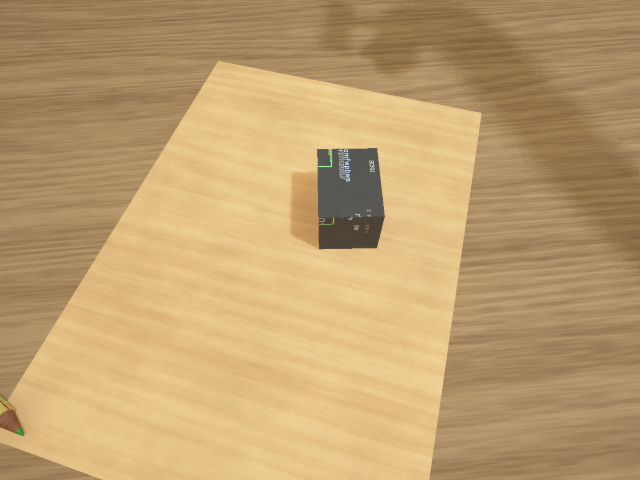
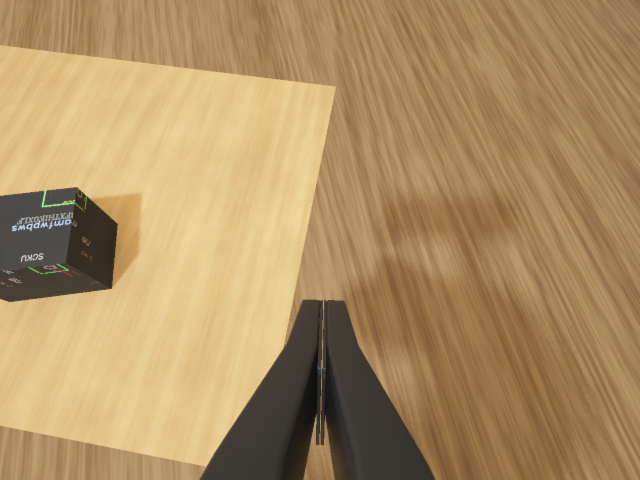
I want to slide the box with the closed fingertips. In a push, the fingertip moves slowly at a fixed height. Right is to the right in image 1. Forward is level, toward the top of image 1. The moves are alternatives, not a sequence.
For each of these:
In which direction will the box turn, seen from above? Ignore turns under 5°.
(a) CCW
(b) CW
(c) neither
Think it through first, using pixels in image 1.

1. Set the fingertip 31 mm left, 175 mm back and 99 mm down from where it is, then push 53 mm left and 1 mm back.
Center of mass: (347, 199)
Path: (417, 230) to (346, 231)
Looking along the push, its line passes 24 mm left of the center of mass.
Pushing on the left turns it clockwise.
Answer: b

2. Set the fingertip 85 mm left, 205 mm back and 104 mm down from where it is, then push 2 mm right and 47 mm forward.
Center of mass: (347, 199)
Path: (345, 269) to (345, 214)
Looking along the push, its line passes 1 mm left of the center of mass.
That leaves almost no lever to turn it.
Answer: c

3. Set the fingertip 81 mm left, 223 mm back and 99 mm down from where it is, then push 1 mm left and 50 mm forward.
Center of mass: (347, 199)
Path: (352, 291) to (348, 228)
The line of the push goes through the center of mass.
That leaves almost no lever to turn it.
Answer: c
